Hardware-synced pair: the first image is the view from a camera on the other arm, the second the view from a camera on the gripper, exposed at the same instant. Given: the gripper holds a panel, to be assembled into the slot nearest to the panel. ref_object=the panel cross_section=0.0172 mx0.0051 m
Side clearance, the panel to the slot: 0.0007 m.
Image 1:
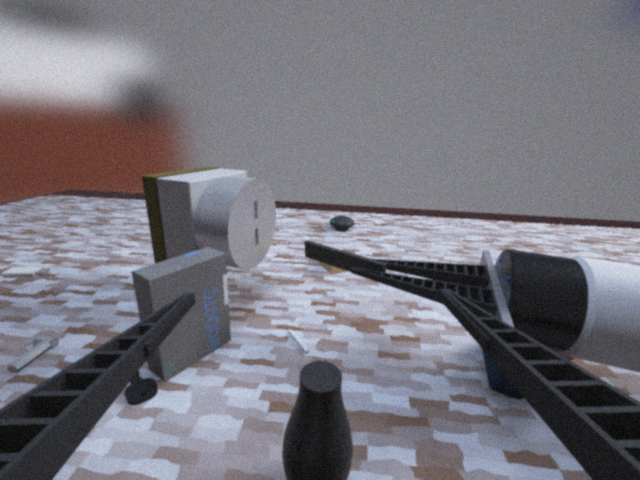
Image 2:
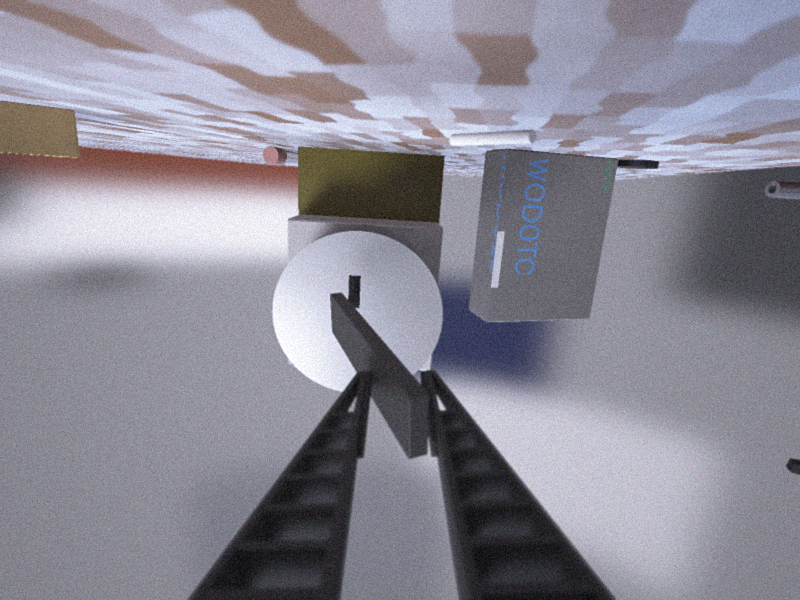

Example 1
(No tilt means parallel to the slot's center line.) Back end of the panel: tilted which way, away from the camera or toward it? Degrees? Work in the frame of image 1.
Toward the camera, 19°

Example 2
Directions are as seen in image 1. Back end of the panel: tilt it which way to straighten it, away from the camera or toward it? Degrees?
Away from the camera, 19°

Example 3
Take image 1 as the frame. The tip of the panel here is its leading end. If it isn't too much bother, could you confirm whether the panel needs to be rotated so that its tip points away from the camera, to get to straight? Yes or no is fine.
No

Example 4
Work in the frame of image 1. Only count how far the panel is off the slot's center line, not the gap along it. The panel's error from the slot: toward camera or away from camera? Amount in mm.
Away from camera, 4.5 mm.

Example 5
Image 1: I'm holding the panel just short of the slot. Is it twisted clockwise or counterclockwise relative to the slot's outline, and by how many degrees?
Counterclockwise, 4 degrees.

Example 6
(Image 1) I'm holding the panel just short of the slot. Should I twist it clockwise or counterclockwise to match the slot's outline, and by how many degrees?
Clockwise, 4 degrees.

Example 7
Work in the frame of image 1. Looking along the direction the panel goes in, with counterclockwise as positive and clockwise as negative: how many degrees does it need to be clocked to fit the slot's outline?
-4°

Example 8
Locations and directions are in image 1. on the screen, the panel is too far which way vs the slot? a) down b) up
a

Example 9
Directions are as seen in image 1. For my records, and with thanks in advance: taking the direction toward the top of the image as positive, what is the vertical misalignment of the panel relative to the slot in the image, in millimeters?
-3.7 mm

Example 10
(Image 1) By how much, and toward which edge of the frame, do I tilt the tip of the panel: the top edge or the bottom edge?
6° toward the bottom edge

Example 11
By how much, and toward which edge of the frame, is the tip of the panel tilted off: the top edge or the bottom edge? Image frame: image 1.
6° toward the top edge

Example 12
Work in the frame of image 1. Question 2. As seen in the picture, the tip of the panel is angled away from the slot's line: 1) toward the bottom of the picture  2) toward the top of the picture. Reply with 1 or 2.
2
